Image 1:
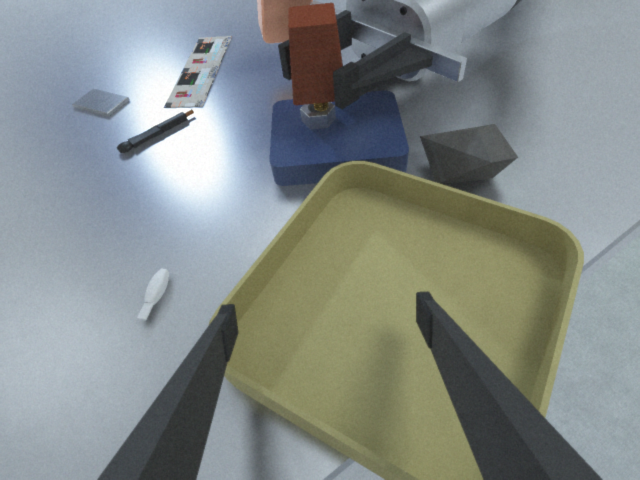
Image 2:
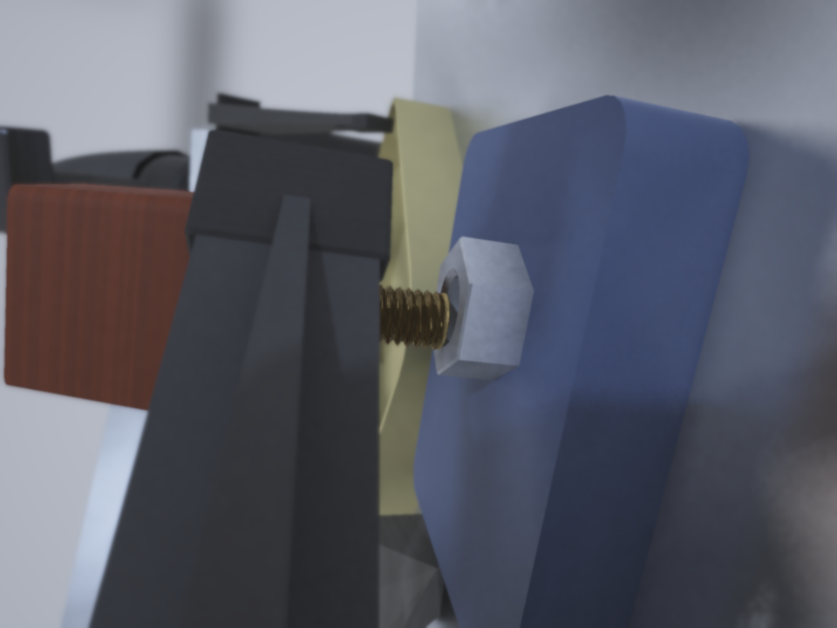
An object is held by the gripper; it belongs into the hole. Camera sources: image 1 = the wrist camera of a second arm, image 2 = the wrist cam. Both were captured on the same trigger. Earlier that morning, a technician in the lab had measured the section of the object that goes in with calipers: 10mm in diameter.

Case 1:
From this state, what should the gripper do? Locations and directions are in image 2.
Move the object 2.5 mm toward the top of the picture and 1.6 mm nearer to the camera. Then slide it straight in.
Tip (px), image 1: (321, 107)
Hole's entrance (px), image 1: (317, 106)
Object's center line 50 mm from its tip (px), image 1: (313, 32)
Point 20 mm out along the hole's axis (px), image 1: (314, 79)
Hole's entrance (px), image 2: (447, 307)
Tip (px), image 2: (442, 321)
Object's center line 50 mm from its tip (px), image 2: (122, 283)
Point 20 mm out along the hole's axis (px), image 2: (326, 292)
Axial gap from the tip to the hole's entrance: 0.2 mm
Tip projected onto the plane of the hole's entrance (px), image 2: (443, 321)
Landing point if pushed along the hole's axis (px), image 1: (321, 107)
